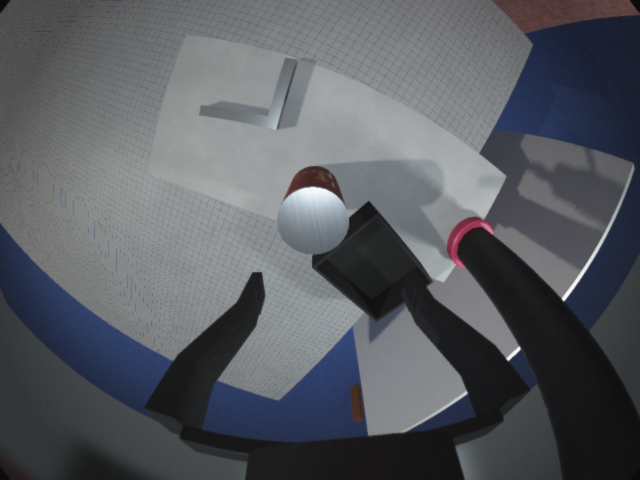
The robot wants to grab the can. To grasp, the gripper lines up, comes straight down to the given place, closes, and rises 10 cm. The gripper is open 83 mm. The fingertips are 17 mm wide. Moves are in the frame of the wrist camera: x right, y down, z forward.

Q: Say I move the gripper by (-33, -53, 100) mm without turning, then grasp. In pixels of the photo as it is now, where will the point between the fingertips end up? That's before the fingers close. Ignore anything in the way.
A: (295, 212)

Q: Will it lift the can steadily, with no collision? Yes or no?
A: No

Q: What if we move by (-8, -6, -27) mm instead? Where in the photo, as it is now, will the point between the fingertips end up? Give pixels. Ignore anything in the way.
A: (322, 281)

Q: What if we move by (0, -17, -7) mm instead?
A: (336, 256)

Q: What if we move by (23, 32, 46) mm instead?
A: (360, 313)

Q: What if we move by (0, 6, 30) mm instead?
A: (332, 285)
